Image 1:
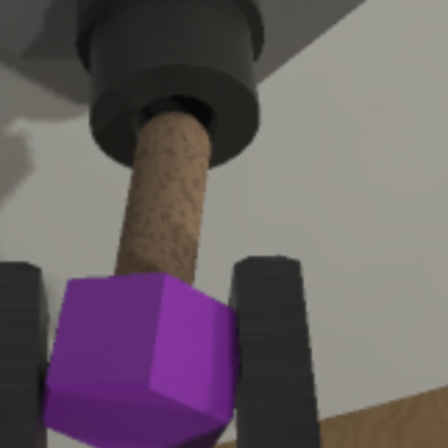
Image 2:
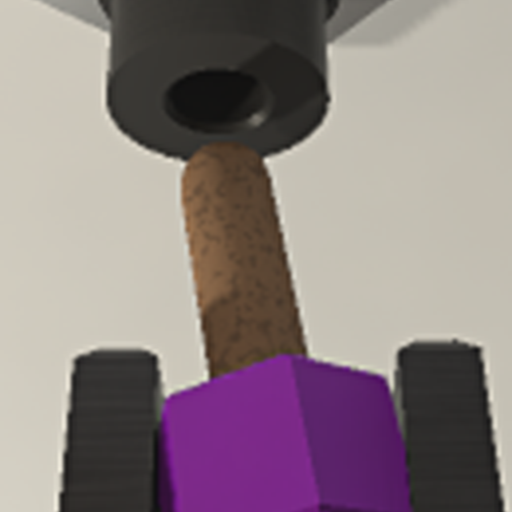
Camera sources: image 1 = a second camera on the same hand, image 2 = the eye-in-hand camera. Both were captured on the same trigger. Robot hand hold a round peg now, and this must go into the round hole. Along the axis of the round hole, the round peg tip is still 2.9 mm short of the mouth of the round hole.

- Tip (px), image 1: (177, 120)
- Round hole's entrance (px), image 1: (175, 123)
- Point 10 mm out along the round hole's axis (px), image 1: (179, 187)
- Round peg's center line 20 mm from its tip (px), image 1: (156, 262)
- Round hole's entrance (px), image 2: (218, 102)
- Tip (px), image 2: (219, 150)
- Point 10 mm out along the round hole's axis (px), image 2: (217, 192)
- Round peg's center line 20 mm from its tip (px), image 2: (253, 337)
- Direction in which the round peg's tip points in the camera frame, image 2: [-0.18, -0.74, 0.65]
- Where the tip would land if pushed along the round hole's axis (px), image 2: (219, 126)
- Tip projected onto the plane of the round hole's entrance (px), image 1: (176, 102)
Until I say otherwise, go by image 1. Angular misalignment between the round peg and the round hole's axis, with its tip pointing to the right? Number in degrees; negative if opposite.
9.2
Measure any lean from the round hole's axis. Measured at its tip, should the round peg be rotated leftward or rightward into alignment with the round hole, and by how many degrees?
Leftward, 9.2°
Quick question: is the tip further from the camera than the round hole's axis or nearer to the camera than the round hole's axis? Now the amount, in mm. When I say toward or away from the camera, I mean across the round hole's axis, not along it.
3.9 mm nearer
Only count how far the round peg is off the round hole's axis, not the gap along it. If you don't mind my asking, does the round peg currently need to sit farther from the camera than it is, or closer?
farther
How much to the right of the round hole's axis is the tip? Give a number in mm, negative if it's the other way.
0.3
